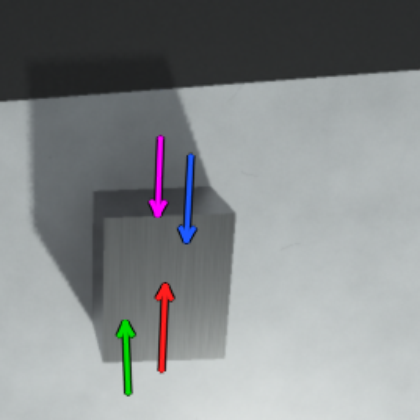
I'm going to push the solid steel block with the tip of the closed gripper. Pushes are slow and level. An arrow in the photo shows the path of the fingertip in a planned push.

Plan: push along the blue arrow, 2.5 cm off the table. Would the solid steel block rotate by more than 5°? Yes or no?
Yes
